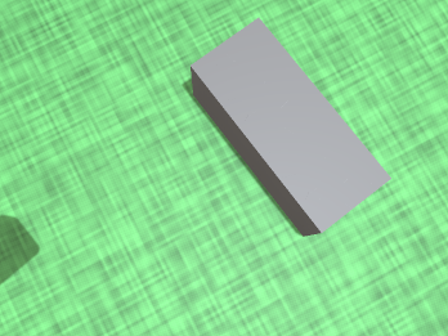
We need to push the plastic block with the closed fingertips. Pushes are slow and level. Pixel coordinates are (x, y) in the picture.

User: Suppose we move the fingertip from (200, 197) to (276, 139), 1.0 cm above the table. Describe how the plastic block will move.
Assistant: It slides along with almost no turn.
